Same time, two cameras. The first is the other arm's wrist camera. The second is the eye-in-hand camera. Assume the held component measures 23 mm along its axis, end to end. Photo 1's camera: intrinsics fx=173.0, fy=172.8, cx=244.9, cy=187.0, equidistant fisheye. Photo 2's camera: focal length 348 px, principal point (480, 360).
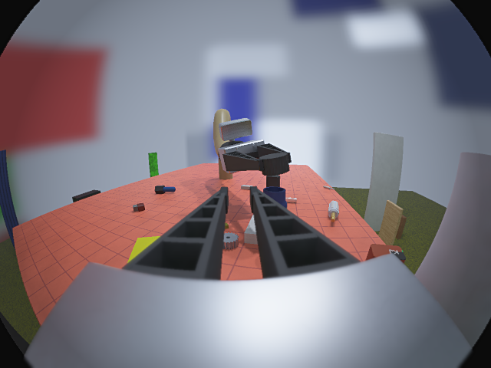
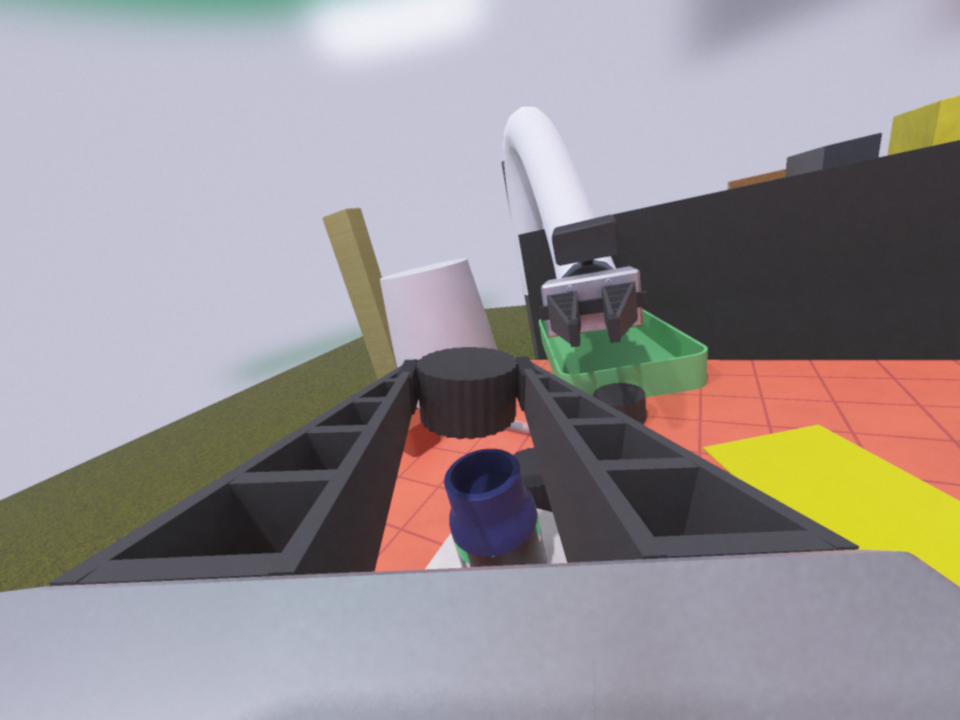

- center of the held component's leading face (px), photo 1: (275, 171)
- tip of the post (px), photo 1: (274, 189)
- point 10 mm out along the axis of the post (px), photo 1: (274, 182)
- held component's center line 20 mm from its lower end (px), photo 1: (273, 158)
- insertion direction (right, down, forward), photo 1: [0.01, 0.97, 0.24]
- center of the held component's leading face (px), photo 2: (468, 413)
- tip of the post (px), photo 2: (481, 471)
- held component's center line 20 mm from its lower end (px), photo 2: (467, 369)
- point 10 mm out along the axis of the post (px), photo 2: (476, 452)
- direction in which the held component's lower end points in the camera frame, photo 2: [0.01, 0.95, 0.33]
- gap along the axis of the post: 27.0 mm
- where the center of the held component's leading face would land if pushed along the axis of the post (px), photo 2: (481, 465)
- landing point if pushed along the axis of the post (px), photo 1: (275, 189)

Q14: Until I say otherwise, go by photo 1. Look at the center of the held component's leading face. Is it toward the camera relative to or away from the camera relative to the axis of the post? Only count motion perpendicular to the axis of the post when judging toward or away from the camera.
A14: toward

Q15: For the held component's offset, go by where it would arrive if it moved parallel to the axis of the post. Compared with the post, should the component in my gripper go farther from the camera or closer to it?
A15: It should go farther from the camera.

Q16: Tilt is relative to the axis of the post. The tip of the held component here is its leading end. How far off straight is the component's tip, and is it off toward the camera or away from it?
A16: 6°, away from the camera

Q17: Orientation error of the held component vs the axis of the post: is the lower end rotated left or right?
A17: right

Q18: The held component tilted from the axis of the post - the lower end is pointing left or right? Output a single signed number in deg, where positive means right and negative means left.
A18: 10

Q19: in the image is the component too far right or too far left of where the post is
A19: too far right

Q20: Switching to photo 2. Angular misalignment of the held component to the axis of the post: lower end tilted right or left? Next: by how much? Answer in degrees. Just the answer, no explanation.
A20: left, 12 degrees
